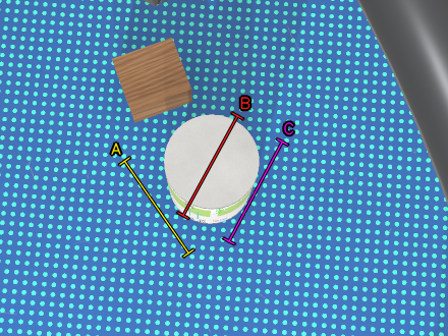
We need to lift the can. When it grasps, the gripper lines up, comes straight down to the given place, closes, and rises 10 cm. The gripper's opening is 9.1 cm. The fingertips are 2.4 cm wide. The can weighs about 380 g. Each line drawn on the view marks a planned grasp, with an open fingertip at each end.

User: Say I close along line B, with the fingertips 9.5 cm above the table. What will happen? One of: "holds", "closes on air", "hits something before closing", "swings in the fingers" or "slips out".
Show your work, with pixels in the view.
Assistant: Open fingertips: [183, 215] and [237, 116]
Way in: clear.
The fingers overlap it by 1.5 cm from their tips.
Width at the pads: 7.3 cm
Once gripped, the pads press on it head-on.
Weight: about 380 g
Center of mass: [210, 172], 0.1 cm horizontally from the middle of where it's gripped
The pads can hold that.
Answer: holds
